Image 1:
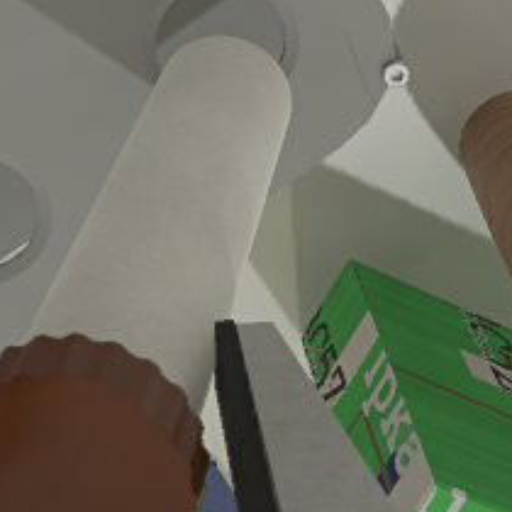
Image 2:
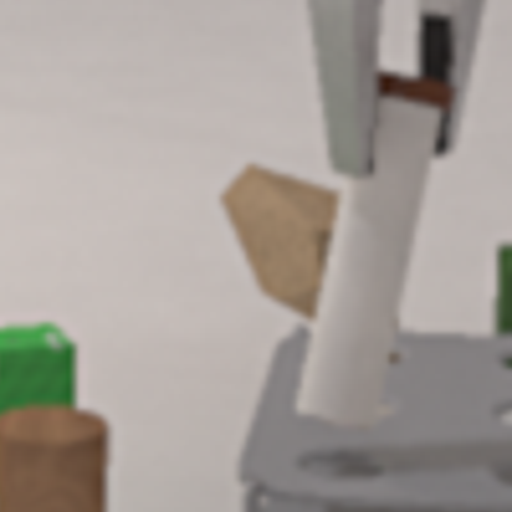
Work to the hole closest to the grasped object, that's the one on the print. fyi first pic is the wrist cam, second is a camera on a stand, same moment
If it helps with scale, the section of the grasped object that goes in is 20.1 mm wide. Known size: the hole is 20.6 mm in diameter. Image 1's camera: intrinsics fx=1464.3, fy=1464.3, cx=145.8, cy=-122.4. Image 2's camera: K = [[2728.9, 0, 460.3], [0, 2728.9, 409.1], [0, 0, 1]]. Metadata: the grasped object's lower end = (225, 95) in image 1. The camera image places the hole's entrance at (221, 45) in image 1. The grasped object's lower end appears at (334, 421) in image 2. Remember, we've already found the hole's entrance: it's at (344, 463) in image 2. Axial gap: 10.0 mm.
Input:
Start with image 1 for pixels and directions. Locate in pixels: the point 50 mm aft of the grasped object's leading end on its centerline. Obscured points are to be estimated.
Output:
(154, 273)
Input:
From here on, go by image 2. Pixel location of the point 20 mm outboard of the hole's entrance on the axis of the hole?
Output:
(346, 387)
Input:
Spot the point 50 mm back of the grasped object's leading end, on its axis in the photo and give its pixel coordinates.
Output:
(376, 226)
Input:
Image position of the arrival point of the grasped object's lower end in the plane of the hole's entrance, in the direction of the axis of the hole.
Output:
(333, 459)
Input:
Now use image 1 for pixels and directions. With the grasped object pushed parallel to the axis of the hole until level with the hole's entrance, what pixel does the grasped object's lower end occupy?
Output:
(218, 68)
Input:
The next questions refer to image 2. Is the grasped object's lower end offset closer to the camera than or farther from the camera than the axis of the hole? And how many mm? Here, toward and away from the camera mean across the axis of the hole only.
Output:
Farther, 3 mm
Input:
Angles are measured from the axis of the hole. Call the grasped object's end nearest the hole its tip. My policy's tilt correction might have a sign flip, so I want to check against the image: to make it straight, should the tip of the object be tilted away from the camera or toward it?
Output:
The tip should be tilted away from the camera.
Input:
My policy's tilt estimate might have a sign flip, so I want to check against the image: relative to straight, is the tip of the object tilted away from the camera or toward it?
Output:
The tip is tilted toward the camera.
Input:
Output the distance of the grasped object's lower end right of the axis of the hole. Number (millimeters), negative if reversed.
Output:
-3
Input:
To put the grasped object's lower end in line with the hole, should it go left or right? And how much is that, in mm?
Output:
Right, 3 mm
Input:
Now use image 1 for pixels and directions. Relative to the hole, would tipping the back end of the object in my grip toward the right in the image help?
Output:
Yes
